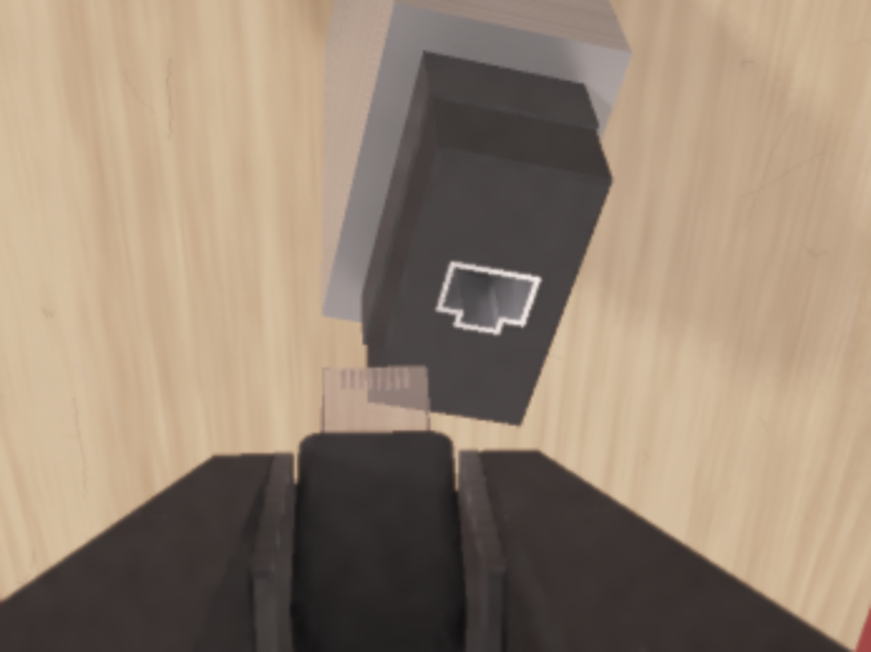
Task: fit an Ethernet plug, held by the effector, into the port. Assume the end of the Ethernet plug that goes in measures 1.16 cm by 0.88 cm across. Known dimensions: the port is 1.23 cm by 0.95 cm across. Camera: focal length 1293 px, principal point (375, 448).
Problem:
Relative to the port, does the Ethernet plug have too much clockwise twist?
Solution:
No.
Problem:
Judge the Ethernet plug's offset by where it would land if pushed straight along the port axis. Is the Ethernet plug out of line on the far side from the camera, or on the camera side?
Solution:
On the camera side, 18.6 mm.
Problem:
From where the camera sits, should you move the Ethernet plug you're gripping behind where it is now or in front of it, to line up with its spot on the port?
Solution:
Behind
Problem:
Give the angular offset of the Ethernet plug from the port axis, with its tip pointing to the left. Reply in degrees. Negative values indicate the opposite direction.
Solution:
-1
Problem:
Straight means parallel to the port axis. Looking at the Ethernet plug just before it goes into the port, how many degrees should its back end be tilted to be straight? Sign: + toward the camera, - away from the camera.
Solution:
+3°
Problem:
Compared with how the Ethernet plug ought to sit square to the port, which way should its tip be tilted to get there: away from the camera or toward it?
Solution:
Away from the camera
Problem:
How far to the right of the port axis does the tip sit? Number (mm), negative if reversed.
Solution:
-15.8
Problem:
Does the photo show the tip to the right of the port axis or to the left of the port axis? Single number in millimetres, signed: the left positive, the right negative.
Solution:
15.8
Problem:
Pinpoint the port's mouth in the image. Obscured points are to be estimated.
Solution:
(488, 294)
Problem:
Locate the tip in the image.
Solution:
(375, 388)
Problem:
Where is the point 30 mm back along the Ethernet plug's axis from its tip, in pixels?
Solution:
(378, 587)
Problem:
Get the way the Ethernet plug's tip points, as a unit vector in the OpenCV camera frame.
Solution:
[-0.01, -0.67, 0.74]
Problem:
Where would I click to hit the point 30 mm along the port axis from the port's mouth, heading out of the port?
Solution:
(509, 419)
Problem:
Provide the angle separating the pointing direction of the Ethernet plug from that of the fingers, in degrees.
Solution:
24 degrees
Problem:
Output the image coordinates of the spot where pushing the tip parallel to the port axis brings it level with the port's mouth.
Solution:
(367, 196)
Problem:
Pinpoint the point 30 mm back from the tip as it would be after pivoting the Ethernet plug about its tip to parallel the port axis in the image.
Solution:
(382, 576)
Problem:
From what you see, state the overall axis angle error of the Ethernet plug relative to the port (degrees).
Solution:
3 degrees
